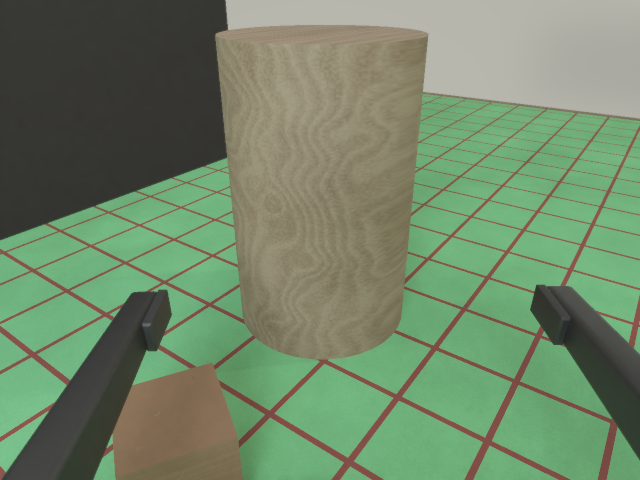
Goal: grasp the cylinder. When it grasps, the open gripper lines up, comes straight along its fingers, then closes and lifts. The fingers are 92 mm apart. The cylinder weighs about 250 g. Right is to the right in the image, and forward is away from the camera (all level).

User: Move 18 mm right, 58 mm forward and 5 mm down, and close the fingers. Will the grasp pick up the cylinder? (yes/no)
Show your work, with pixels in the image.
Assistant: Open fingertips: (266, 219) and (516, 216)
Their height above the table: 49 mm
Way in: a finger hits the cylinder at (260, 227).
Answer: no

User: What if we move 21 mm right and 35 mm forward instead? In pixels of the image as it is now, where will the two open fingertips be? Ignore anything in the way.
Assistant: (266, 236) and (554, 233)
